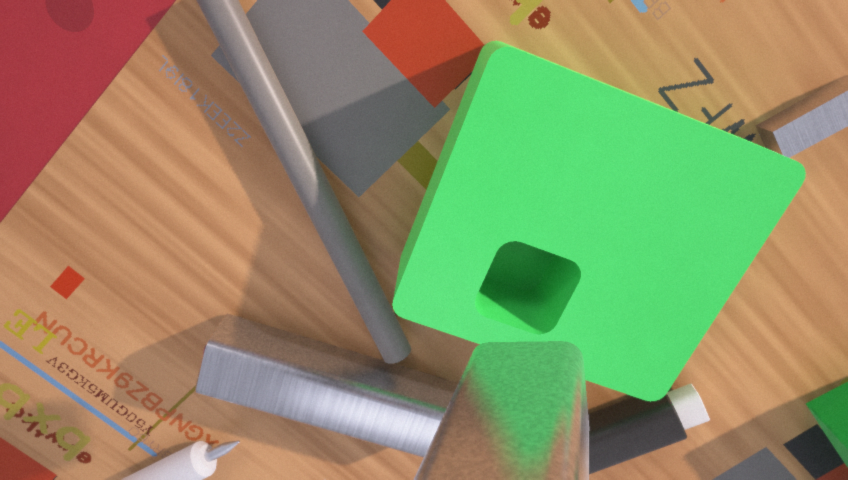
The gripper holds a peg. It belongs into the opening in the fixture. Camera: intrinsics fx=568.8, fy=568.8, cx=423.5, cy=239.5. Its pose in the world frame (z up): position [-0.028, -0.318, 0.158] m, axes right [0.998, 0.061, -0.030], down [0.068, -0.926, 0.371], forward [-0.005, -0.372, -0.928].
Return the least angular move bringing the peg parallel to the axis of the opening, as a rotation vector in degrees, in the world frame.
[6, 15, 0]
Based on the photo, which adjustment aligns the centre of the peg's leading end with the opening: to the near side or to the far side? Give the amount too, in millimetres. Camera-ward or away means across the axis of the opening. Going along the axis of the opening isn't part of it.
far side, 2 mm
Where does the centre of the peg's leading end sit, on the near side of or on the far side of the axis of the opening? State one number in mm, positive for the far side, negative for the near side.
-2
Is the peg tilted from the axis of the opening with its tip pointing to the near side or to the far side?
far side
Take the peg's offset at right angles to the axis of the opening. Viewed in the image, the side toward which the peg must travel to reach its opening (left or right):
Right
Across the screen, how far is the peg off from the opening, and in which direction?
5 mm to the left
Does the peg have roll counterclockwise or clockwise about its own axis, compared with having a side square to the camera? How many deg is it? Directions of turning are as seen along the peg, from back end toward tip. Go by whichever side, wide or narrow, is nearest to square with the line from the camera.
counterclockwise, 16 degrees
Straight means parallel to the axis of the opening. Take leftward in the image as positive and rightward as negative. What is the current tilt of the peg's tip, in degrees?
-12°
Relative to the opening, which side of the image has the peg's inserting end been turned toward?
Right
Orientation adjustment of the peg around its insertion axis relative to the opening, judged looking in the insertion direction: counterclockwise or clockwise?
clockwise
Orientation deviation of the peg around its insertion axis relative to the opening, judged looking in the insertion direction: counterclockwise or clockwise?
counterclockwise
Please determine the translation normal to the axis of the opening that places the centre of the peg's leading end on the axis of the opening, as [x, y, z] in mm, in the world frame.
[5.5, -0.4, 0.0]
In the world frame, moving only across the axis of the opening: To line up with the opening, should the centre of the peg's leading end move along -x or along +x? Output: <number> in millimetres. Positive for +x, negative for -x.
6
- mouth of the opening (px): (527, 289)
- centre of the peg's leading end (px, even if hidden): (529, 391)
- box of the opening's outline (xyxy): [469, 235, 587, 339]
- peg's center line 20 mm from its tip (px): (516, 456)
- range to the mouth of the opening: 14.6 cm
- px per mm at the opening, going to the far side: 3.5
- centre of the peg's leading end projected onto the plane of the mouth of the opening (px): (505, 286)
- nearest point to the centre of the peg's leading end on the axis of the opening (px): (559, 395)
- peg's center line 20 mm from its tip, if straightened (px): (549, 474)
